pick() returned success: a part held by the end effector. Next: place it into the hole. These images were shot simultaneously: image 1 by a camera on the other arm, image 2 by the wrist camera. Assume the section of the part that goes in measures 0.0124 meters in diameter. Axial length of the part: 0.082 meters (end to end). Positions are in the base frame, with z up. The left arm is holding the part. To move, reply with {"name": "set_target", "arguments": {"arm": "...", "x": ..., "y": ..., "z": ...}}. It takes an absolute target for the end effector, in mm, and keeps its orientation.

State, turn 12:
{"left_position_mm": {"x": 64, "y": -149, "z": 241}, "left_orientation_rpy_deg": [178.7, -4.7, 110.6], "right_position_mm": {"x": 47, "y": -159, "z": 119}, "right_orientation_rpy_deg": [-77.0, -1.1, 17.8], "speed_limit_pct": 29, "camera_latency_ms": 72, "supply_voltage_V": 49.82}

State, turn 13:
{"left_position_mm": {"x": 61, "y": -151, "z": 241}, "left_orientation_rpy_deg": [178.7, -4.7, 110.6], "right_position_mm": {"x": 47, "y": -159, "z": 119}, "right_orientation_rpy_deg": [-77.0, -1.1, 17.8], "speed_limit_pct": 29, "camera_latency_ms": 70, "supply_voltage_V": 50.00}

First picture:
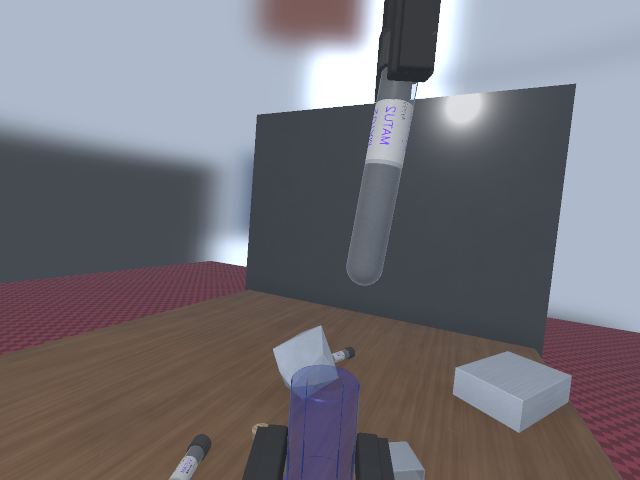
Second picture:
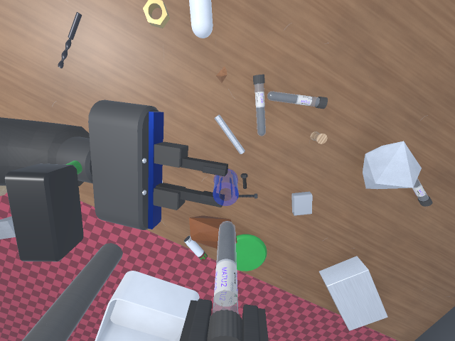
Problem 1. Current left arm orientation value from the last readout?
[178.7, -4.7, 110.6]

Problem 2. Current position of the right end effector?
{"x": 47, "y": -159, "z": 119}
